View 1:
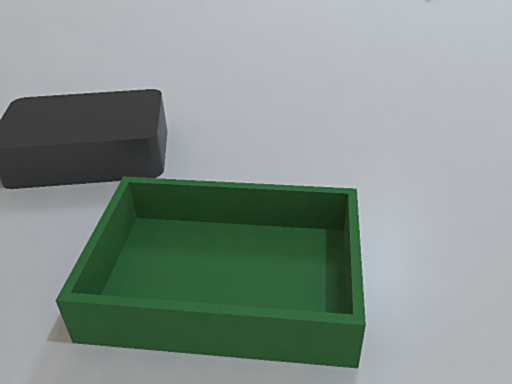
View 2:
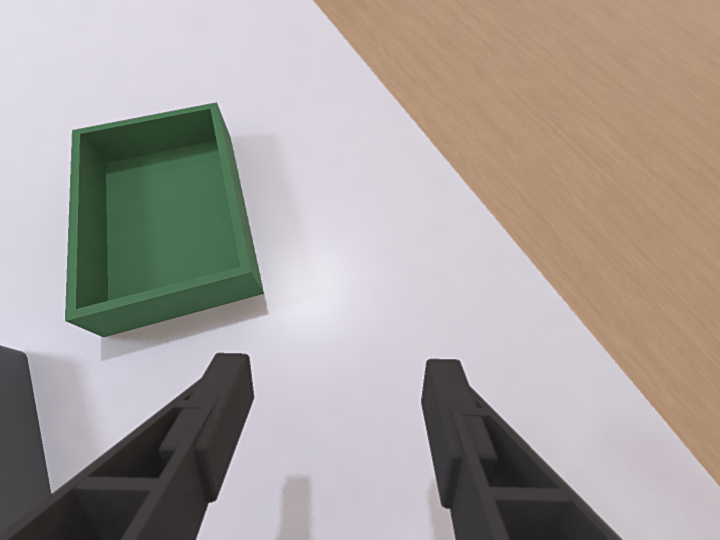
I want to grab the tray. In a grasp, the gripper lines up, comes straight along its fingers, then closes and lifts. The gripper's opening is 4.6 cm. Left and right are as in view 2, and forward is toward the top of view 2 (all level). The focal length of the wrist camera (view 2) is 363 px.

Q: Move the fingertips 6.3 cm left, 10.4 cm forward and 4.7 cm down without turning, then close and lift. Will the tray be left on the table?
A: No

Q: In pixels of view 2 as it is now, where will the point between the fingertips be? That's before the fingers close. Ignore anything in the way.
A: (221, 182)

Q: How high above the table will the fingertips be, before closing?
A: 1.8 cm

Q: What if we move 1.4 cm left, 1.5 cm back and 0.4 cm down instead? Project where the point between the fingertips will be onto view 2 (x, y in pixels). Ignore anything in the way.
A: (284, 441)

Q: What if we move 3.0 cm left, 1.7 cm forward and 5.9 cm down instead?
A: (274, 360)

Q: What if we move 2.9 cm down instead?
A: (341, 393)
